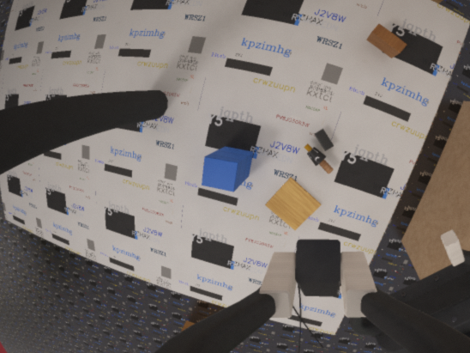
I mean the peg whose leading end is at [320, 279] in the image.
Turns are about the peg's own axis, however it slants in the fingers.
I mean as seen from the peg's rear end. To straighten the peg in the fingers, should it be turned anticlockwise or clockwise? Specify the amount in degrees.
1.7° anticlockwise

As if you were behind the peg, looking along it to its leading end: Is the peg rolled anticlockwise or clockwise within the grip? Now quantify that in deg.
1.7° clockwise

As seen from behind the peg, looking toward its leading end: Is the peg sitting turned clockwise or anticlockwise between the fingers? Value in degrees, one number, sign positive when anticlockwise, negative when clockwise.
-1.7

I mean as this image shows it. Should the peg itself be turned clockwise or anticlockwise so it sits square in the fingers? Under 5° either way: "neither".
neither
